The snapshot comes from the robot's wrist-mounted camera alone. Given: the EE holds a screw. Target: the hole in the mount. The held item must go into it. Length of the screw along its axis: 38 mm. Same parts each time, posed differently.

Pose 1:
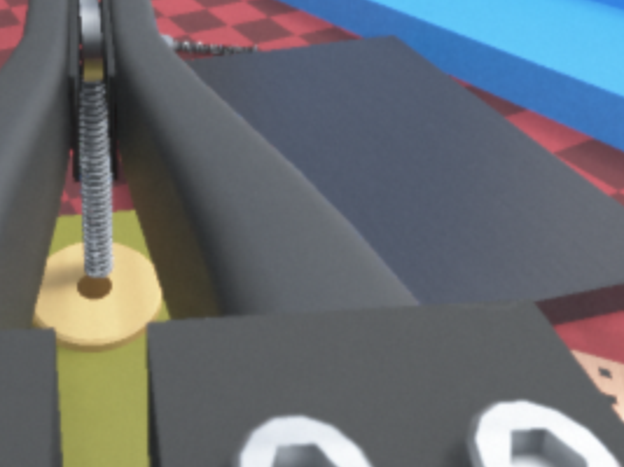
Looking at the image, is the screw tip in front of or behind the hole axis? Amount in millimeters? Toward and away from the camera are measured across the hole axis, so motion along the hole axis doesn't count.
behind, 2.8 mm
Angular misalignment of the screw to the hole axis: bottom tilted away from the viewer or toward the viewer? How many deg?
toward, 1.6 degrees
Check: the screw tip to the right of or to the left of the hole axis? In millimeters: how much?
right, 0.6 mm
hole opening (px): (94, 286)
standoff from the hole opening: 0.2 mm

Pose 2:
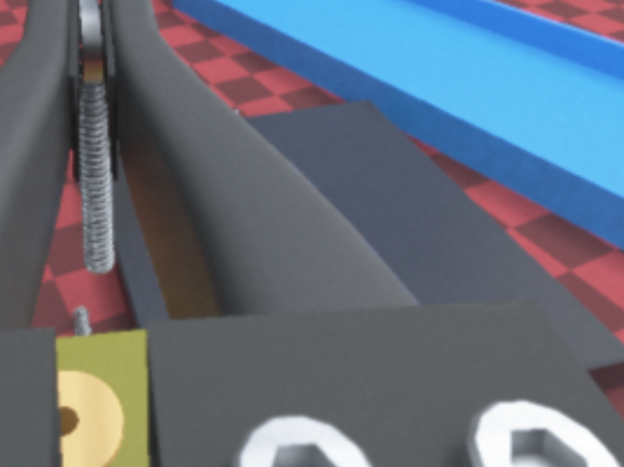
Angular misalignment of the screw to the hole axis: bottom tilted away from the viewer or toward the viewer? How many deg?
toward, 0.2 degrees
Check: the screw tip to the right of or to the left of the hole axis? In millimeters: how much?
right, 5.9 mm
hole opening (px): (63, 421)
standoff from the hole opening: 27.1 mm

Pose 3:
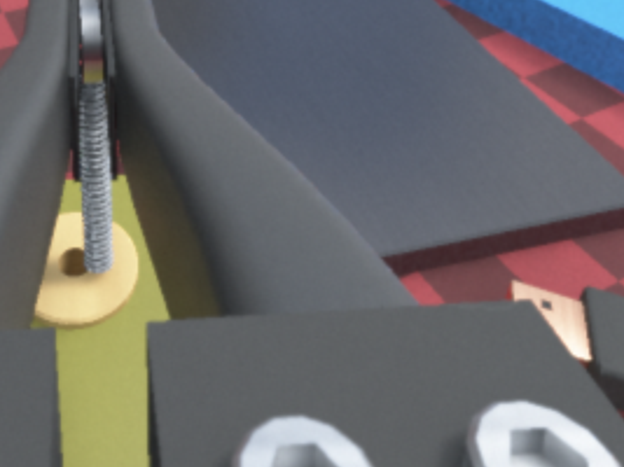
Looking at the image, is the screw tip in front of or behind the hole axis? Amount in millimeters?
in front, 1.4 mm
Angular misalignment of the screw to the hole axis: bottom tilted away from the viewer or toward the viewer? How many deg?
toward, 11.0 degrees
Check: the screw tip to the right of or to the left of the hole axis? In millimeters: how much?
right, 3.2 mm
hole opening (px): (74, 262)
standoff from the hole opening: 1.0 mm

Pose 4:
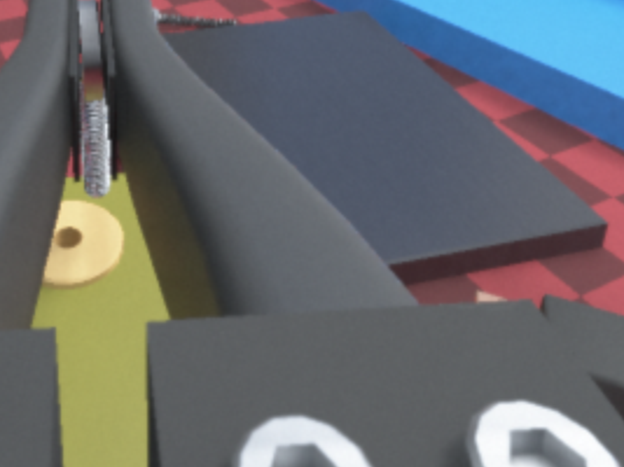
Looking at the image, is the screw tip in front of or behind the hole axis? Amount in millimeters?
behind, 0.1 mm
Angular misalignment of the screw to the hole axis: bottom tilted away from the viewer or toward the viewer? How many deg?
away, 21.5 degrees
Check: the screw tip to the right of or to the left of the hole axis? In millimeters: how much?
right, 4.8 mm
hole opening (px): (68, 237)
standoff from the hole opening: 9.3 mm

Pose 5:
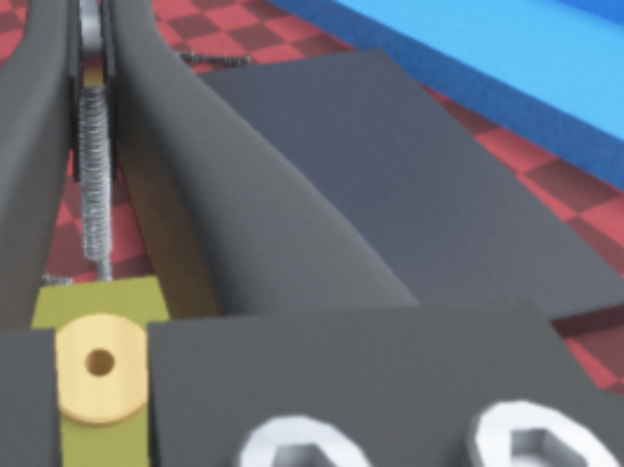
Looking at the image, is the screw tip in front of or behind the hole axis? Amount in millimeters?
behind, 0.1 mm
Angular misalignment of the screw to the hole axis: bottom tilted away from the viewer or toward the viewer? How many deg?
away, 0.2 degrees
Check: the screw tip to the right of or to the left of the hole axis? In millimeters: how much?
right, 0.2 mm
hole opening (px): (99, 362)
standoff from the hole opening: 21.4 mm

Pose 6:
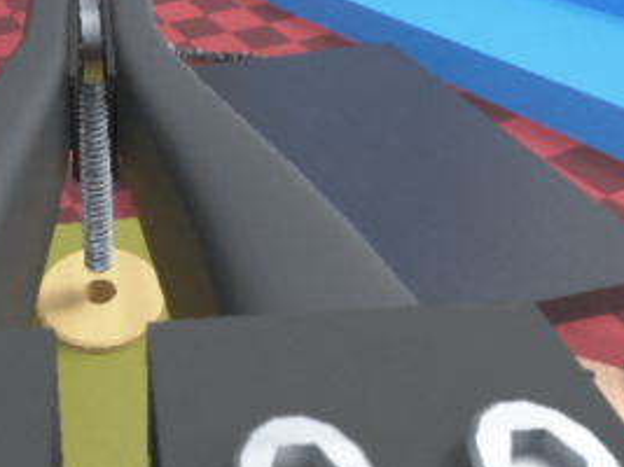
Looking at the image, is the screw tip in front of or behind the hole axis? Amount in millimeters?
0.0 mm
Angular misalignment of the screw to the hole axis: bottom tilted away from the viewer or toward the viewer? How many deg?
0.0 degrees
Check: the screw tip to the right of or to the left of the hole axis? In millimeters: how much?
0.0 mm
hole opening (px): (99, 291)
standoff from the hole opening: 4.4 mm

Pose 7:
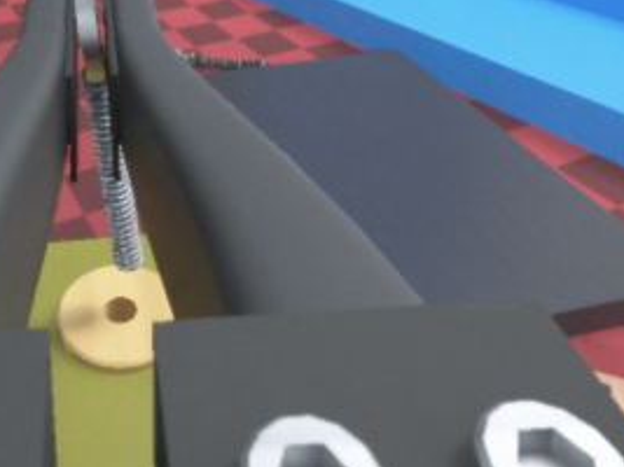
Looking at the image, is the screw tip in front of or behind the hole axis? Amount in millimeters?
behind, 0.6 mm
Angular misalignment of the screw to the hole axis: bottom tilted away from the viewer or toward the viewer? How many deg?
toward, 0.2 degrees
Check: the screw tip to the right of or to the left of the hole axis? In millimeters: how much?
right, 1.4 mm
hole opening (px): (120, 309)
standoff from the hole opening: 7.2 mm

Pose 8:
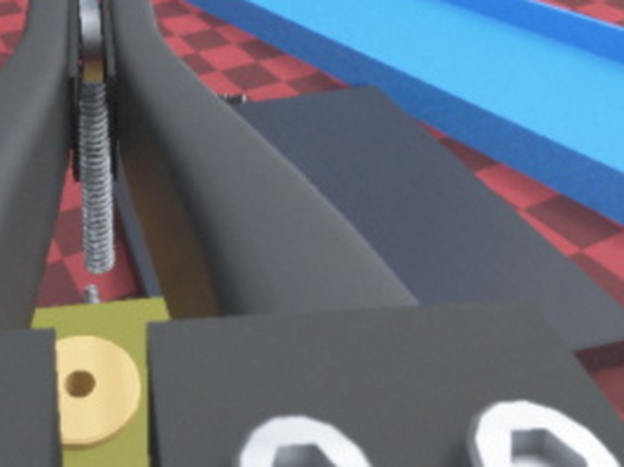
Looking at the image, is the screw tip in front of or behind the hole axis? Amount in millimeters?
in front, 1.0 mm
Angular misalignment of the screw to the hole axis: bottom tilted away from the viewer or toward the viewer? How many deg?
0.0 degrees
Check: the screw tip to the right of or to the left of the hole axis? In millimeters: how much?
right, 3.3 mm
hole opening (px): (79, 383)
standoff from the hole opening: 21.3 mm
